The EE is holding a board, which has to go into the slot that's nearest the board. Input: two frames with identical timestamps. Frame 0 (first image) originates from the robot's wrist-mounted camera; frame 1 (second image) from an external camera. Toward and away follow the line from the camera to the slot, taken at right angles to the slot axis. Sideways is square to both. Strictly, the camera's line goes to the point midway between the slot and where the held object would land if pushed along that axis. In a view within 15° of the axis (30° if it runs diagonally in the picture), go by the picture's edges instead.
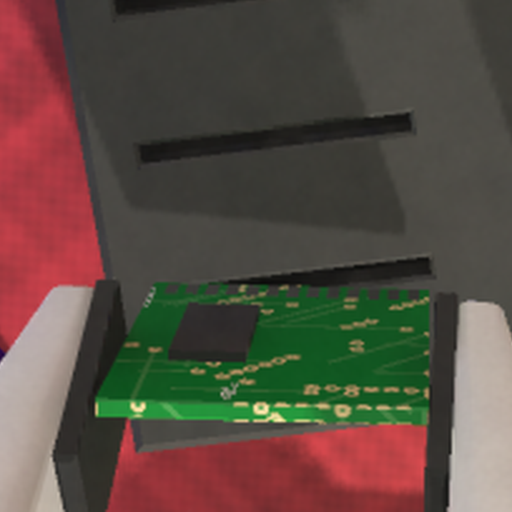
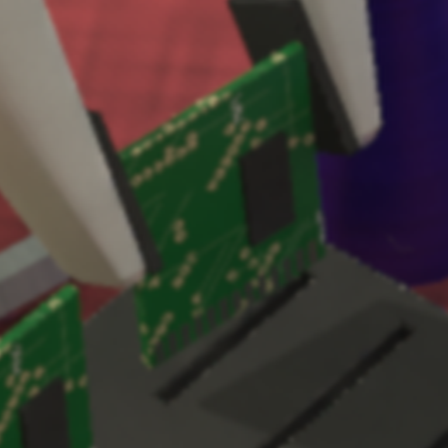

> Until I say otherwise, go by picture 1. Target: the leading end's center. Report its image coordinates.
(292, 293)
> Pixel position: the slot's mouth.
(296, 282)
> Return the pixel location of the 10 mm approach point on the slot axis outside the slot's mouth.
(286, 308)
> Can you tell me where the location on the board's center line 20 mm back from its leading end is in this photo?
(276, 356)
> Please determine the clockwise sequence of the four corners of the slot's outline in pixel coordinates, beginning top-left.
(162, 289), (429, 257), (431, 275), (165, 307)
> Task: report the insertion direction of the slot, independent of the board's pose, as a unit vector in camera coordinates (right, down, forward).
[0.01, -0.22, 0.98]
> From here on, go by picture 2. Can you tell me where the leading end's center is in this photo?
(235, 310)
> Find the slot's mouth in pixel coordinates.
(237, 334)
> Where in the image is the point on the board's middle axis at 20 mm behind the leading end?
(221, 189)
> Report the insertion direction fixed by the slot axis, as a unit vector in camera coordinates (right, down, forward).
[0.07, 0.80, 0.60]
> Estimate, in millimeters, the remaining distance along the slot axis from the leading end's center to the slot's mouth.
4.0 mm
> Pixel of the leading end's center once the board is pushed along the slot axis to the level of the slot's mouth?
(237, 333)
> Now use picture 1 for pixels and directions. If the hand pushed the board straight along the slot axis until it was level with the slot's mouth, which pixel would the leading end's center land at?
(296, 282)
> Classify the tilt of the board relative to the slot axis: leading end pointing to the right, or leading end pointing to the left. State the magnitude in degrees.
Left, 2°
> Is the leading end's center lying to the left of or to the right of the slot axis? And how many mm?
0.0 mm
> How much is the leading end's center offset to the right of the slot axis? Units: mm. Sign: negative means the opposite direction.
0.0
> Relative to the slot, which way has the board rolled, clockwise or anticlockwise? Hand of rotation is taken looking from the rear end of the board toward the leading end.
Clockwise
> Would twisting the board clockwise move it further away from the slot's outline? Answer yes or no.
Yes
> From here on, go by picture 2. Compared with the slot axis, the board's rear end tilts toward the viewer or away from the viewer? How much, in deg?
0°
